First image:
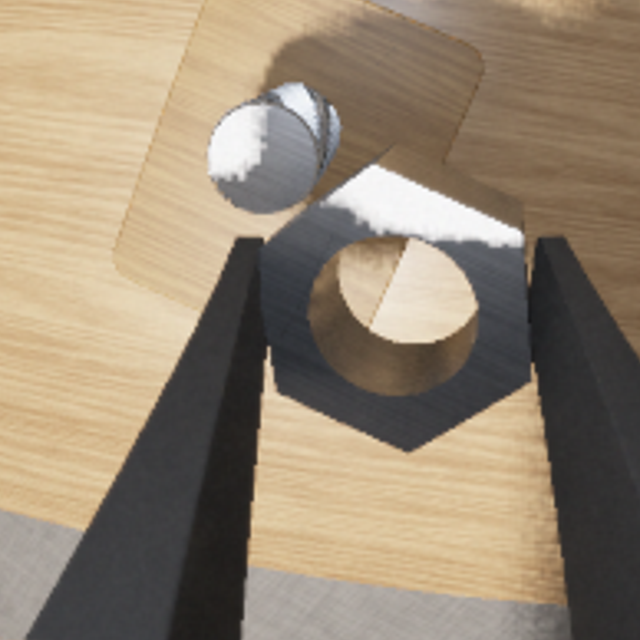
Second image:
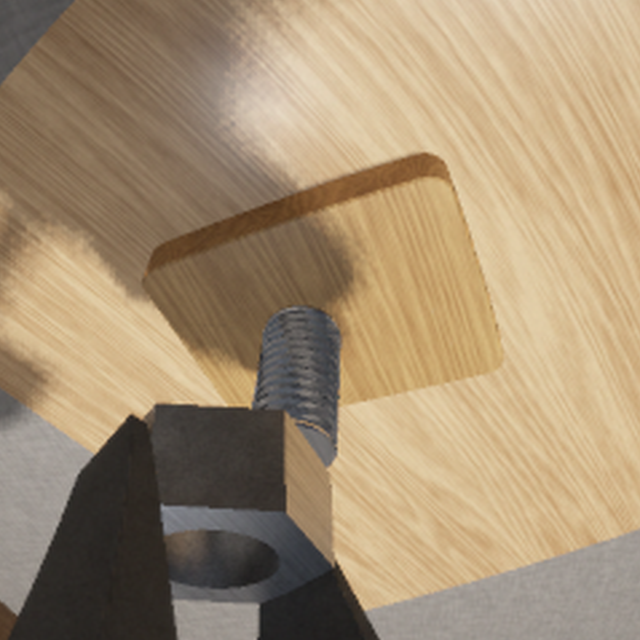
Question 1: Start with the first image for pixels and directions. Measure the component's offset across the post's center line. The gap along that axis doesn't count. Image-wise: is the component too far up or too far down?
Too far down
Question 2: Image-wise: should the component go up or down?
Up
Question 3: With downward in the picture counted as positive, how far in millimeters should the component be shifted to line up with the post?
-14.5 mm
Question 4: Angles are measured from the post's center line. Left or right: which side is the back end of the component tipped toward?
Left
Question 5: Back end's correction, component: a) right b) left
a
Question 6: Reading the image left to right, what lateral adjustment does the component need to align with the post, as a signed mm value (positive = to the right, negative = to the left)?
-30.0 mm
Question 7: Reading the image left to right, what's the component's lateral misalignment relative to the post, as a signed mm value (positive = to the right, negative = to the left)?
+30.0 mm
